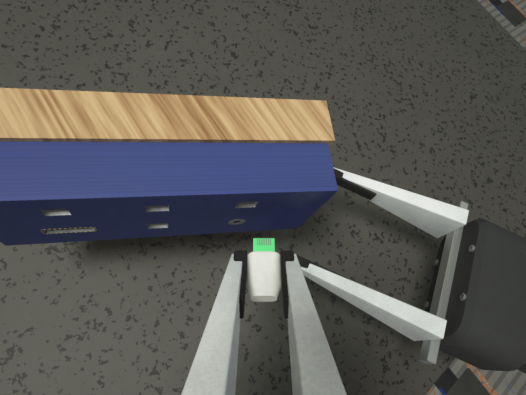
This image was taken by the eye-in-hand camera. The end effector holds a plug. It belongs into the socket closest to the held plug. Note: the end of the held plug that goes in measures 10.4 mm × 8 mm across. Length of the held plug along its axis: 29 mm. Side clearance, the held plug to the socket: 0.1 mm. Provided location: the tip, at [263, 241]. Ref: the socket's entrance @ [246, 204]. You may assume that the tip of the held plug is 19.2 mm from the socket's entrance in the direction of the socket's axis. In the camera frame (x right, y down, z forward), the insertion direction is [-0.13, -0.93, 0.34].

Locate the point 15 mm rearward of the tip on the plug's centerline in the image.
[263, 269]
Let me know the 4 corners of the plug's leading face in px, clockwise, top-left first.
[253, 237], [274, 237], [274, 245], [253, 245]
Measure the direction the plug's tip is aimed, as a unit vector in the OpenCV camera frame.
[0.00, -0.82, 0.57]
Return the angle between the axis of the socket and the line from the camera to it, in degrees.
70.4
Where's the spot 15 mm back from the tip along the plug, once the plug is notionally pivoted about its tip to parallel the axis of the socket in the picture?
[267, 271]
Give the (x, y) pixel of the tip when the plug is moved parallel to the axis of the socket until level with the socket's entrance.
[259, 205]
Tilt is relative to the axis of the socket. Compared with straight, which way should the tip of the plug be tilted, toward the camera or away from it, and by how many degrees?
Toward the camera, 14.4°
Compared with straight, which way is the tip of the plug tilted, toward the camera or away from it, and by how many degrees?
Away from the camera, 14.4°
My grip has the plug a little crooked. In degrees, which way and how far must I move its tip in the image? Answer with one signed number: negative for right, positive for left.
7.1°
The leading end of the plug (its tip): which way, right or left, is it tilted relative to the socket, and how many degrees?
Right, 7.1°
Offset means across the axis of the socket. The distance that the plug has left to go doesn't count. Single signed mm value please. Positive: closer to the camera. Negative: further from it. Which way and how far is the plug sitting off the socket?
-4
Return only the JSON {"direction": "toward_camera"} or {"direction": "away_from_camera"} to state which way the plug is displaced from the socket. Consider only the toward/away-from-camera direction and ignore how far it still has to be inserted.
{"direction": "away_from_camera"}
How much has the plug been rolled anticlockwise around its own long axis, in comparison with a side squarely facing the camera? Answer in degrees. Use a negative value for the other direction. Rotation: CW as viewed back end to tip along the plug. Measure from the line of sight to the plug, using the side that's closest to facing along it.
0.0
